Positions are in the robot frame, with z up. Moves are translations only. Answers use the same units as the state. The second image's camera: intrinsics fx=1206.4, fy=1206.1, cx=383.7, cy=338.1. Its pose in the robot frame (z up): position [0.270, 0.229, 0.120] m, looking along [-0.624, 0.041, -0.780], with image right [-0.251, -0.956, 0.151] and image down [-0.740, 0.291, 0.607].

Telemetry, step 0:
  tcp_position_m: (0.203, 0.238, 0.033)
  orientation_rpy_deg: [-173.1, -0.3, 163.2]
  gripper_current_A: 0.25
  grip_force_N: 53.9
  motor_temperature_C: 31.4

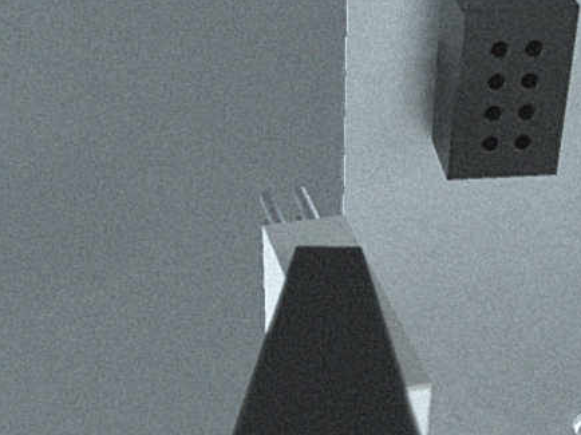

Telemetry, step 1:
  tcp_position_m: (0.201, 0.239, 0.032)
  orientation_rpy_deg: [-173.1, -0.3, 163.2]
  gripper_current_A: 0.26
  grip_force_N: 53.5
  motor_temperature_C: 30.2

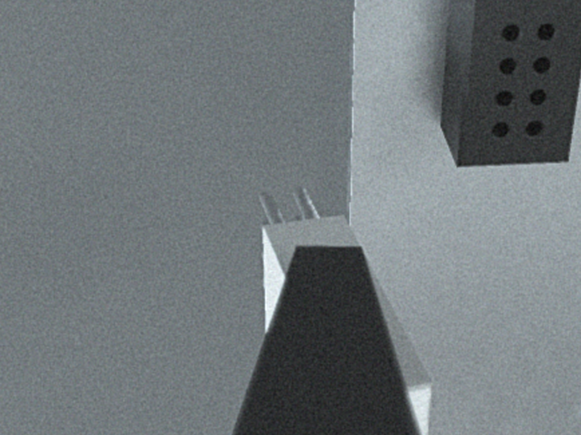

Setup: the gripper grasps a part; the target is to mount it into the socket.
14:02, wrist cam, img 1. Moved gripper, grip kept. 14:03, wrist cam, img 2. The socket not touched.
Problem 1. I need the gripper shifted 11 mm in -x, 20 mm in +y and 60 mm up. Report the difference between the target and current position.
(-0.011, 0.020, 0.060)
